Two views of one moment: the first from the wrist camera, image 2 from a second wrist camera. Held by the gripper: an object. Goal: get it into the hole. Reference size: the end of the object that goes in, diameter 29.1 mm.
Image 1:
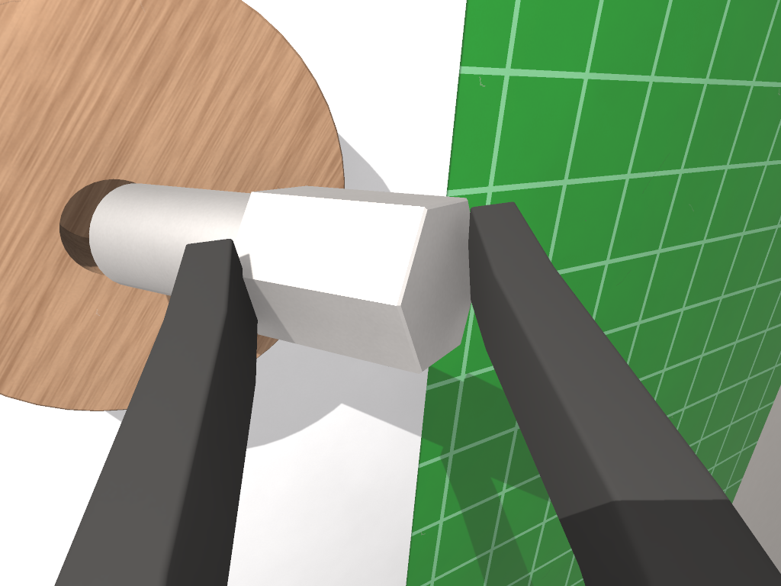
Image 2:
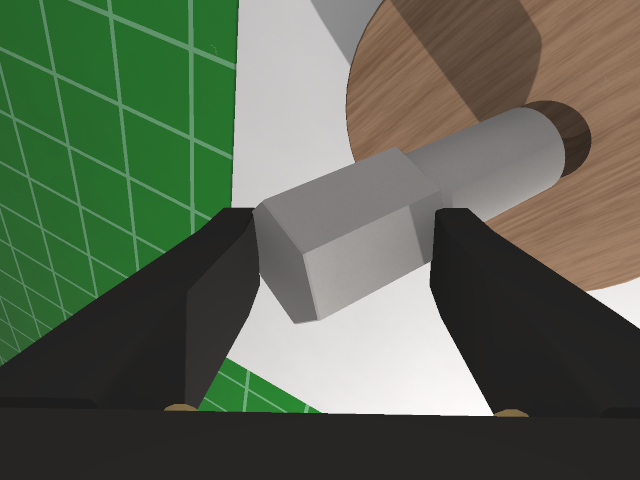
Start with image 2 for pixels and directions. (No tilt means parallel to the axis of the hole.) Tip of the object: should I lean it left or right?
Left.
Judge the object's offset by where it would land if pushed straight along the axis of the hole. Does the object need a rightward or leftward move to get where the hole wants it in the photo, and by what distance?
Rightward, 3.9 mm
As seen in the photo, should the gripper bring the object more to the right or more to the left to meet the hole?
It should bring it more to the right.
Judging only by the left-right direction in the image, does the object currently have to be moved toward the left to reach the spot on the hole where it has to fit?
No
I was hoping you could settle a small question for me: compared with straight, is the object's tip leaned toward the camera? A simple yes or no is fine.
Yes
